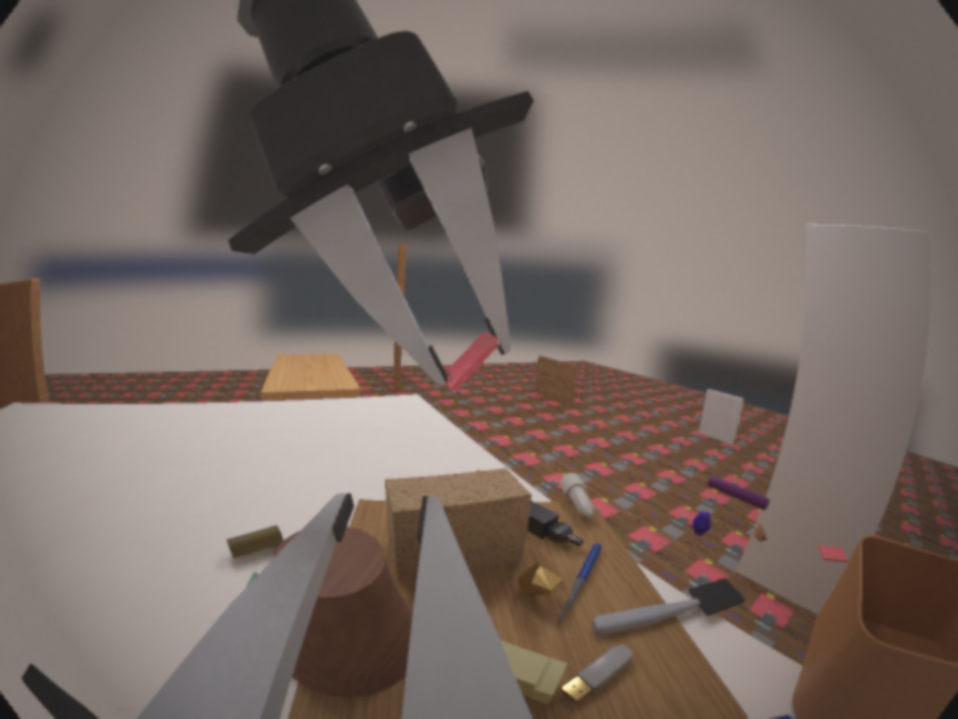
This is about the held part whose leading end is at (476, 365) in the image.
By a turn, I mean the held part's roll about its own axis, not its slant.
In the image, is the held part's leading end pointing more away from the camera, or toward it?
Toward
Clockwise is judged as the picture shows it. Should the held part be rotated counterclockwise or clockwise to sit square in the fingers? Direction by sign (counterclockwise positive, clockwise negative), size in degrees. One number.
-20
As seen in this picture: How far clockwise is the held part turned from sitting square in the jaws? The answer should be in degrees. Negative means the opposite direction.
-20
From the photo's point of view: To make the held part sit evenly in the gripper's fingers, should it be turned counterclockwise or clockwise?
Clockwise
